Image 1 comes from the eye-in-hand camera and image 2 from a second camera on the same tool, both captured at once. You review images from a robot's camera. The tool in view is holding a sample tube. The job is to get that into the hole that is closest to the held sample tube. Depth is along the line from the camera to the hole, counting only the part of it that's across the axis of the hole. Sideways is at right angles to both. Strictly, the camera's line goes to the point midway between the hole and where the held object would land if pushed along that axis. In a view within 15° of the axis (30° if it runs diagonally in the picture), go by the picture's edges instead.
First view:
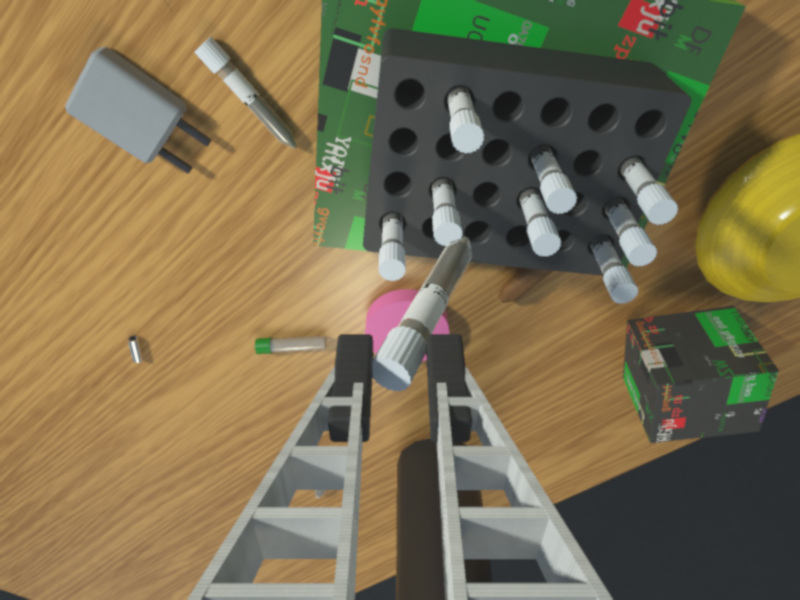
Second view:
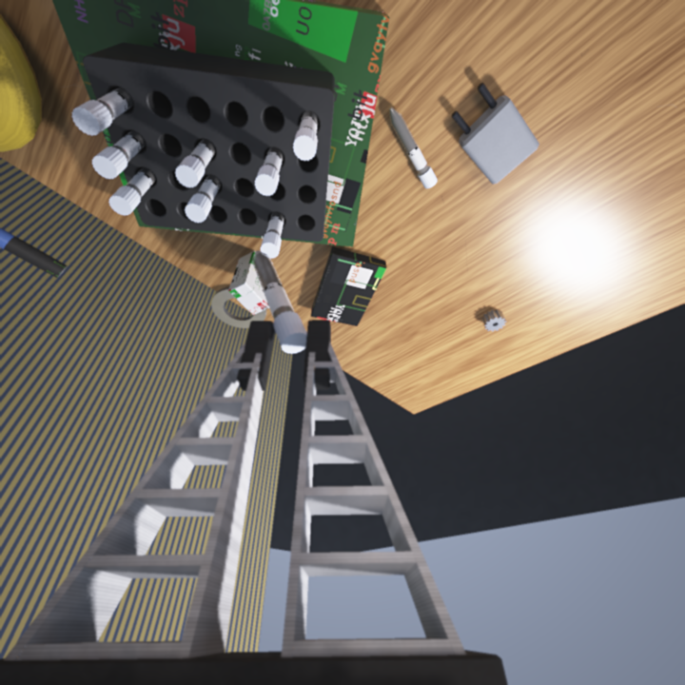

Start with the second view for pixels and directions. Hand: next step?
Tilt the sample tube's back end 20 deg left and 9 deg farther from the camera, pivoting on its tip. Then slide it straight in.
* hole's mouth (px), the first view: (450,147)
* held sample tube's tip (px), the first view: (465,239)
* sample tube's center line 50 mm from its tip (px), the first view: (405,347)
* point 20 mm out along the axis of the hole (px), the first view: (454,171)
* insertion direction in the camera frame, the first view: [0.00, -0.63, 0.78]
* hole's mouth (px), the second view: (275,191)
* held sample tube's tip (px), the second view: (257,252)
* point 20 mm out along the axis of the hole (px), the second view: (271,208)
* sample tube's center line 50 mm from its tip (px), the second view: (288,325)
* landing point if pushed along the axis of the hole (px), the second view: (275,189)
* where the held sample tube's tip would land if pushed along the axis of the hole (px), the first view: (451,150)
